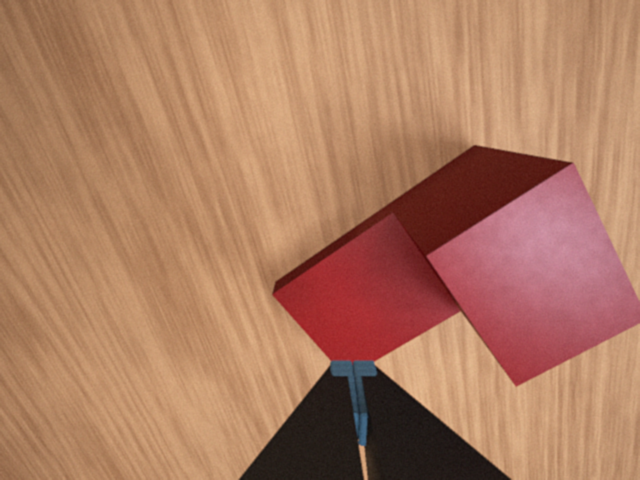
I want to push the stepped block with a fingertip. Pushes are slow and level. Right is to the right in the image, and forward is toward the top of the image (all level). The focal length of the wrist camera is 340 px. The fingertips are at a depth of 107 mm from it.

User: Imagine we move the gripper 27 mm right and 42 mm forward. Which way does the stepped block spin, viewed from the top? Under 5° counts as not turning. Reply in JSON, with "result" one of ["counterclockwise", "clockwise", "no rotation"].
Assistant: {"result": "clockwise"}

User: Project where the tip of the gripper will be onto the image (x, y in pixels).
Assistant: (454, 250)

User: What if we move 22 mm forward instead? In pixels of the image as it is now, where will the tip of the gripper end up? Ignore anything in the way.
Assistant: (354, 313)

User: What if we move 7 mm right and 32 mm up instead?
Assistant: (393, 477)
